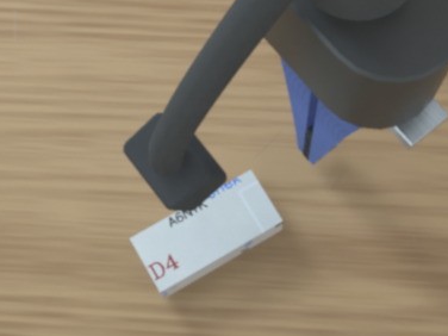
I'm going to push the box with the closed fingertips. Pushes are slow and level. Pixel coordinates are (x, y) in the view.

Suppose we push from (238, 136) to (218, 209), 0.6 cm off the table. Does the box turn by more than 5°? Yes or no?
Yes
